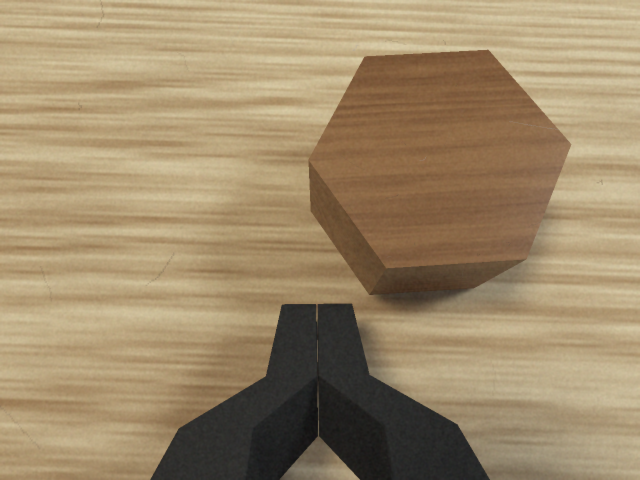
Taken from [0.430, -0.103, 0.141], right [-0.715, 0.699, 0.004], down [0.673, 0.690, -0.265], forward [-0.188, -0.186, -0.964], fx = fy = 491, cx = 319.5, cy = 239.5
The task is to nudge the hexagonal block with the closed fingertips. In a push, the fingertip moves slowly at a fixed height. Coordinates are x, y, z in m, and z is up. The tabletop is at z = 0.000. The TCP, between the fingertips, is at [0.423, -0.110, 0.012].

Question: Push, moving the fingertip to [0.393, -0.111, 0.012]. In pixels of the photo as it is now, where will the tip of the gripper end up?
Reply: [397, 251]

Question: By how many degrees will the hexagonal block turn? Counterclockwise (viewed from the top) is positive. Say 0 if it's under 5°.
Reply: 13
